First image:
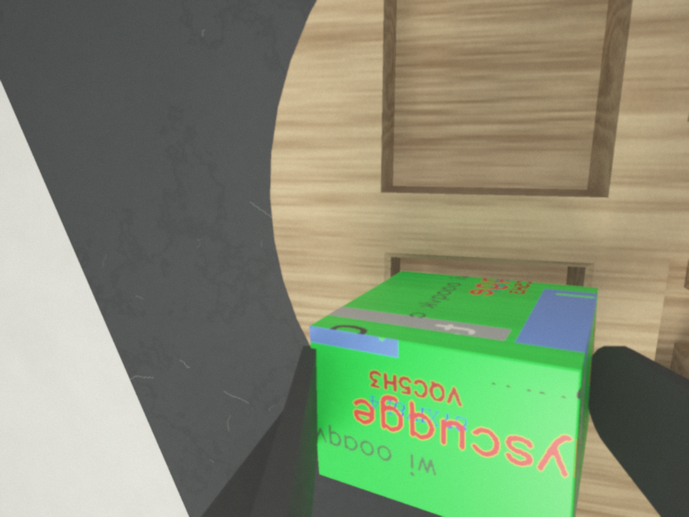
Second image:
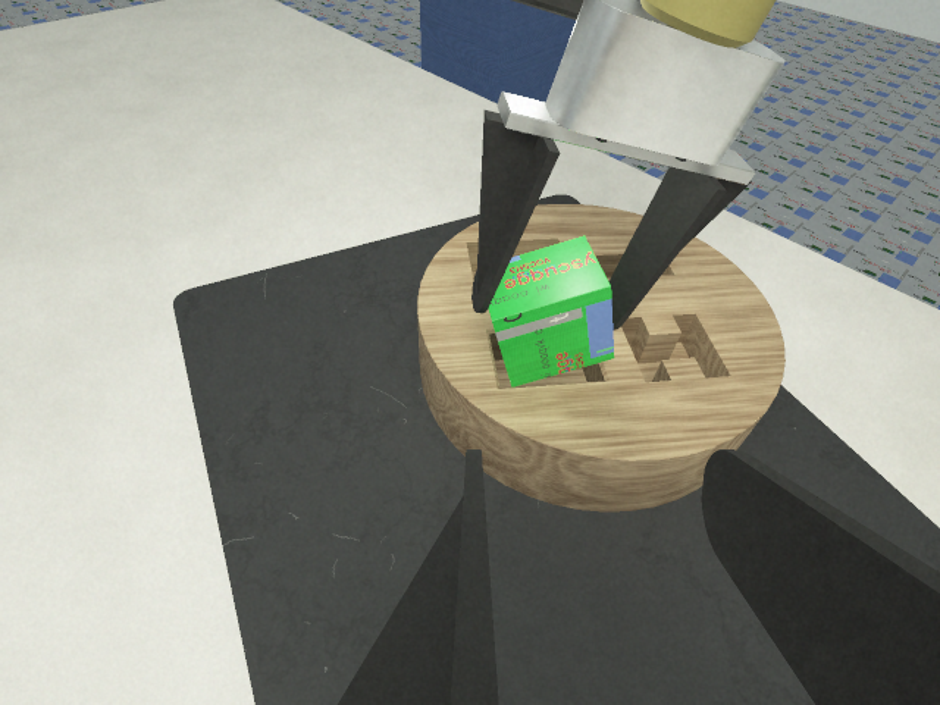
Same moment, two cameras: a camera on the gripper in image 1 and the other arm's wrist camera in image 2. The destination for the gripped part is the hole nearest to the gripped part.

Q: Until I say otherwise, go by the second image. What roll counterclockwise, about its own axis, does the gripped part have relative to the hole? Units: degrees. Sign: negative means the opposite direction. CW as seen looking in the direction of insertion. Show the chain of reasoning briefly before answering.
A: Across its leading end, its midline runs from [504, 360] to [602, 332]
Matched to the hole, that would run from [503, 359] to [603, 334]
So it's rolled about 3° counterclockwise
=> 3
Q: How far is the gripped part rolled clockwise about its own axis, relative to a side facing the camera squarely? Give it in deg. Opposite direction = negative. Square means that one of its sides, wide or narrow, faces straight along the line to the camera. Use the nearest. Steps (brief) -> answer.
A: Across its leading end, its midline runs from [504, 360] to [602, 332]
Square to the camera, that would run from [503, 355] to [604, 337]
So it's rolled about 8° counterclockwise
=> -8
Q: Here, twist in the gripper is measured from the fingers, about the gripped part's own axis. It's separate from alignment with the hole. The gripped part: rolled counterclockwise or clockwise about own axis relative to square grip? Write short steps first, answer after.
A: Across its leading end, its midline runs from [504, 360] to [602, 332]
Square in the fingers, that would run from [503, 358] to [603, 334]
So it's rolled about 3° counterclockwise
=> counterclockwise
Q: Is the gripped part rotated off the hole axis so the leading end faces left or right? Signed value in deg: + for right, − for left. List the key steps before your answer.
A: Leading end at [553, 346]
50 mm back along its center line: [540, 280]
If it were straight, that would be at [569, 274]
The difference has a component of 26.6 px left
At about 2.16 px/mm, that's 26.6 / 2.16 = 12.3 mm
Its rear end leans asin(12.3 / 50) = 14° that way, so its leading end points right
=> 14
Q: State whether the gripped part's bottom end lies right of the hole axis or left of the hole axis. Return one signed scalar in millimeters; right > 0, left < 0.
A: 3.0
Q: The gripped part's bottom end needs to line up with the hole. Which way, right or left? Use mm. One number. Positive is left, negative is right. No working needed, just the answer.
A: 3.0
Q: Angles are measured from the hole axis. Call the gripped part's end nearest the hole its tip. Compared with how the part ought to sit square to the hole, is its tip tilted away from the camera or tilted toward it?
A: Away from the camera
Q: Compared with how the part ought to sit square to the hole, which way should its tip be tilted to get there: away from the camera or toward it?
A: Toward it
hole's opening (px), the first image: [479, 325]
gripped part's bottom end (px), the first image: [489, 339]
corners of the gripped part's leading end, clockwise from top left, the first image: [402, 270], [598, 287], [589, 418], [404, 380]
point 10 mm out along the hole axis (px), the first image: [480, 337]
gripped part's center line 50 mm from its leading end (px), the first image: [430, 426]
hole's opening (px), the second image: [545, 354]
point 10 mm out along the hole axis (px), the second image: [548, 342]
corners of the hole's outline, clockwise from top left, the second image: [489, 331], [586, 325], [605, 378], [500, 386]
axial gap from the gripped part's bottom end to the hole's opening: 7.4 mm
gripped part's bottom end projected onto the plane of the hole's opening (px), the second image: [550, 356]
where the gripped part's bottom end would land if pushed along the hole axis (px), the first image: [488, 330]
